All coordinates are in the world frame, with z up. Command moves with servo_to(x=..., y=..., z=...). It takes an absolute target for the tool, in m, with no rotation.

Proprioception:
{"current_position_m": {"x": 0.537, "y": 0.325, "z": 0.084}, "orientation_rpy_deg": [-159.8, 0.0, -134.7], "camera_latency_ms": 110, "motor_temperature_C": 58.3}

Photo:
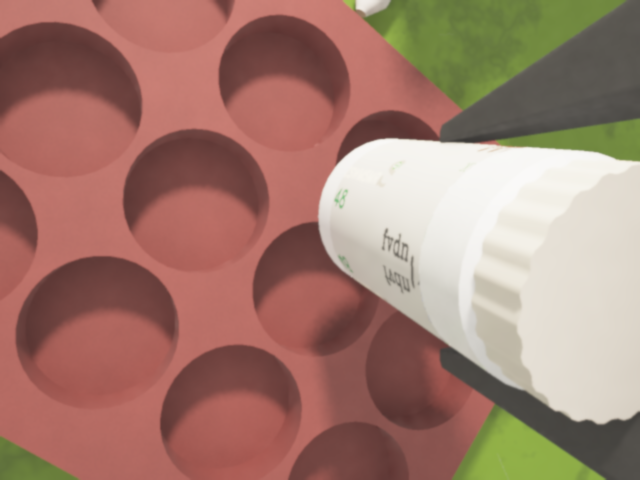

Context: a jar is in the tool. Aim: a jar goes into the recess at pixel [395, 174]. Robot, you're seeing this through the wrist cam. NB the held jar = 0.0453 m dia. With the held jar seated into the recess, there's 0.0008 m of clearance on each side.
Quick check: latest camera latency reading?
110 ms
